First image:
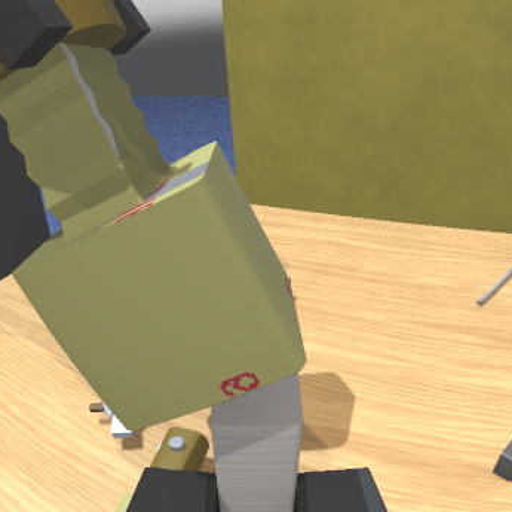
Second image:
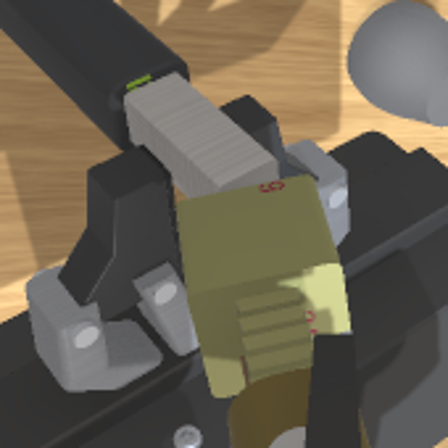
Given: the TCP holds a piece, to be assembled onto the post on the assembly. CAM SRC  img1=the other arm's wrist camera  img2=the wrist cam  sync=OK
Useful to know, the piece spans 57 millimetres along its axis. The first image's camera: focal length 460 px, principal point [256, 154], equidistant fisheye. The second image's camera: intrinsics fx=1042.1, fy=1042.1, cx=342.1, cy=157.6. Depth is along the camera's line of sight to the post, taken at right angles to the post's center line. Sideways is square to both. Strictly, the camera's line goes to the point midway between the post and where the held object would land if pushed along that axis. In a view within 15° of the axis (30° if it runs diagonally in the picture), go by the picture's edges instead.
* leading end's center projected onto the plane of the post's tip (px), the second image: [226, 211]
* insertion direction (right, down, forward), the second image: [-0.62, -0.51, 0.59]
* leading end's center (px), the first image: [216, 349]
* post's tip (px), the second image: [251, 197]
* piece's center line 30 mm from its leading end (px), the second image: [287, 391]

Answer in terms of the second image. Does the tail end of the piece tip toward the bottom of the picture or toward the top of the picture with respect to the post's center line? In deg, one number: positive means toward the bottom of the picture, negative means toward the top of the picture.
21

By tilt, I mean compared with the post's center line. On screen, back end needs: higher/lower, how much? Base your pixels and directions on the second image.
Higher, 21°
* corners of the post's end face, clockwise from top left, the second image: [219, 186], [277, 157], [280, 207], [225, 237]
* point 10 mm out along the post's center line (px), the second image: [289, 233]
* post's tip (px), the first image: [256, 393]
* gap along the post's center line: 7.4 mm
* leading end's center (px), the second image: [254, 239]

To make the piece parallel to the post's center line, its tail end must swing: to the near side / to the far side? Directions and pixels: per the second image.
far side
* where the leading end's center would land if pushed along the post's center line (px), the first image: [219, 394]
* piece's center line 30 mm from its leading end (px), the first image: [75, 109]
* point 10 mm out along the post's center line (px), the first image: [256, 331]

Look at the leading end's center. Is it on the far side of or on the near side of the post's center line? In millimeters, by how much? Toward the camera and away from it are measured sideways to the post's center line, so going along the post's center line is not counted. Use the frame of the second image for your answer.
near side, 1.9 mm

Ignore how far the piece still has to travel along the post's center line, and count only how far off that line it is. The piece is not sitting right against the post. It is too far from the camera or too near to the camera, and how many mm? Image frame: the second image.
Too near to the camera, by 1.9 mm.

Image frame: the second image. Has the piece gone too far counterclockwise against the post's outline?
Yes

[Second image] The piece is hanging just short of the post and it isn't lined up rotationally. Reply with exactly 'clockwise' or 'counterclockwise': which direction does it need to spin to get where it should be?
clockwise
